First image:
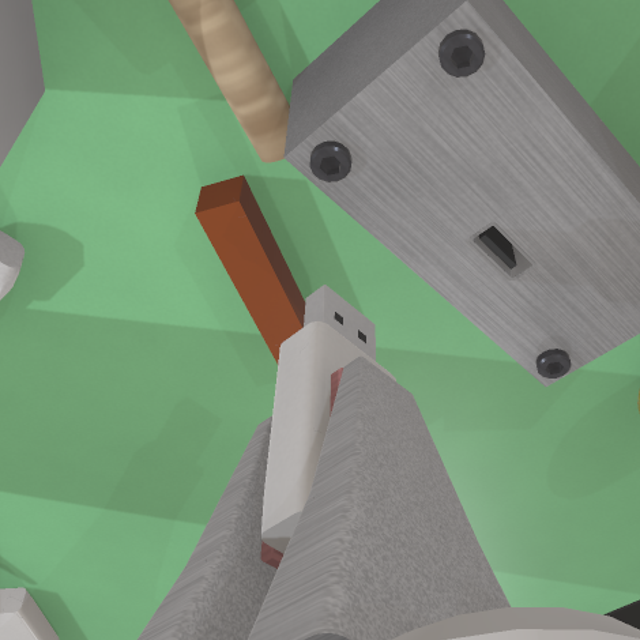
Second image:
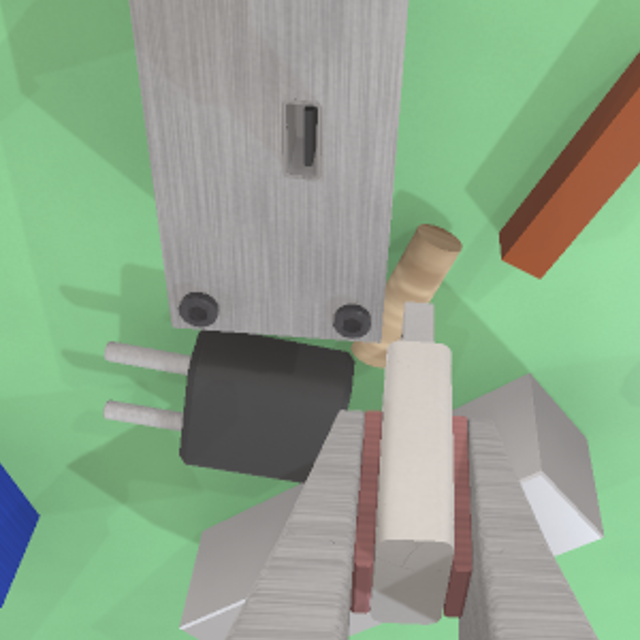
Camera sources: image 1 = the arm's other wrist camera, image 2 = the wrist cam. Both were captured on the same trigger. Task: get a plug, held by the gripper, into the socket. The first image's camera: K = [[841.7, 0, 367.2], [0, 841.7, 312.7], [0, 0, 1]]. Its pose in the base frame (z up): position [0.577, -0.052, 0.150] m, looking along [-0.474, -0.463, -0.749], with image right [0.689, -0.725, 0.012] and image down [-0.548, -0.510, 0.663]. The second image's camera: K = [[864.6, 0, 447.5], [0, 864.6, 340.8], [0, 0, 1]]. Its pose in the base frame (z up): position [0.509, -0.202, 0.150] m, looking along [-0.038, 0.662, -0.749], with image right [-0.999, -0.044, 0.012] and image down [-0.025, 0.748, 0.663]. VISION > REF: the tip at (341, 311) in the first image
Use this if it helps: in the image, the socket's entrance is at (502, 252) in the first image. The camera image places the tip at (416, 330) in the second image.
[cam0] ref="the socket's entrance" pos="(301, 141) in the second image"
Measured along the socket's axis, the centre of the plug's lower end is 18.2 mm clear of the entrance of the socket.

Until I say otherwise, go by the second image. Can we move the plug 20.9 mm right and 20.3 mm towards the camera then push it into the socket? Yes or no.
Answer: No. That move goes the wrong way. Shift the plug 20.9 mm left and 20.3 mm towards the camera. Then guide it straight in.
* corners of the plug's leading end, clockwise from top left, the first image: (305, 297), (325, 283), (376, 324), (356, 337)
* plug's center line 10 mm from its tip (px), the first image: (339, 353)
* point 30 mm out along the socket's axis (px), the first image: (528, 370)
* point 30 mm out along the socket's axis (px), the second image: (275, 254)
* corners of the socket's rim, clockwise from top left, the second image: (286, 103), (317, 106), (316, 176), (287, 174)
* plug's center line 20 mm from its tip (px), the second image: (414, 425)
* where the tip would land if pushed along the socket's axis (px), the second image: (417, 262)
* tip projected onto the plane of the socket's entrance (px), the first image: (342, 243)

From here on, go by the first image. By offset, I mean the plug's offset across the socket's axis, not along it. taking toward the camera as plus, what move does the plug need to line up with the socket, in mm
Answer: -5.7 mm
